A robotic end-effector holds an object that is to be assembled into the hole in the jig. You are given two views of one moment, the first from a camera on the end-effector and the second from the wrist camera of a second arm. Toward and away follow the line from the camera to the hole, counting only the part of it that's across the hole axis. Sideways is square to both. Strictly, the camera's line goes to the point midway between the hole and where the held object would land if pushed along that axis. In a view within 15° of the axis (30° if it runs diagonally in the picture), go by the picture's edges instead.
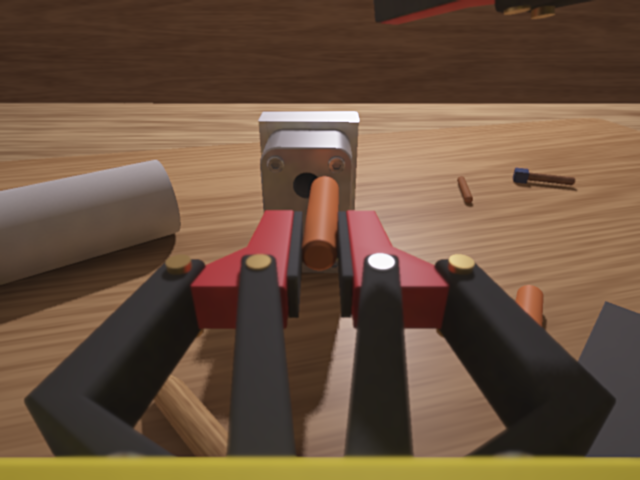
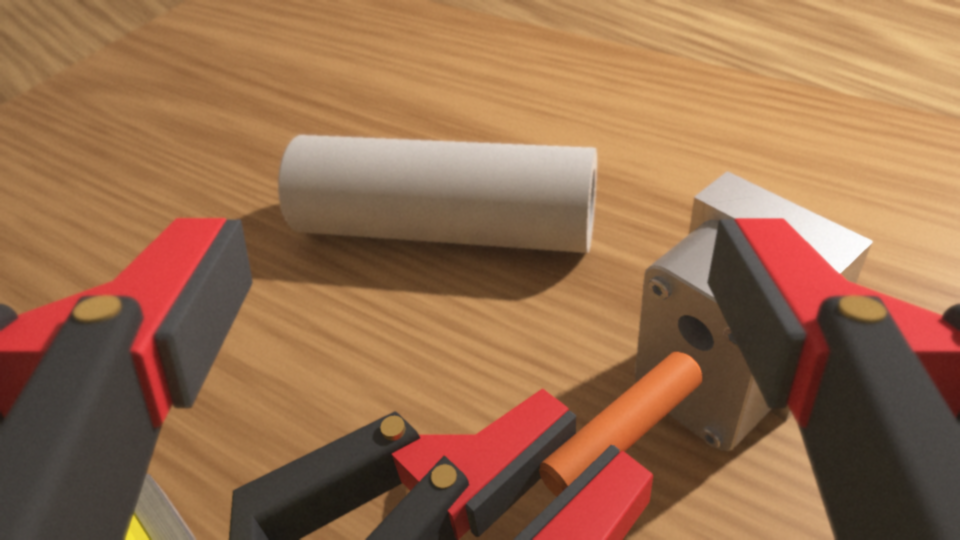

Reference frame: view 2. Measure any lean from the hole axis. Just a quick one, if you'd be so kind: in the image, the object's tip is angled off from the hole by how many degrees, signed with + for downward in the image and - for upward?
+2°

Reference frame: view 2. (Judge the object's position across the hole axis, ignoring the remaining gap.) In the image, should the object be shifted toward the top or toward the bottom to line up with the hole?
Toward the top

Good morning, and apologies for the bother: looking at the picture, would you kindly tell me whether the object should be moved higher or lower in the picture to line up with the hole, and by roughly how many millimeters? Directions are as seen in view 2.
Higher, by 4 mm

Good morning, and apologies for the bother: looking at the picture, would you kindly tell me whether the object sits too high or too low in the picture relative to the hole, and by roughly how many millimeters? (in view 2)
Too low, by 4 mm

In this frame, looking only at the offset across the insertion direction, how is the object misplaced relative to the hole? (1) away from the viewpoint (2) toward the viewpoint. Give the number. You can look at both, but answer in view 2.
2
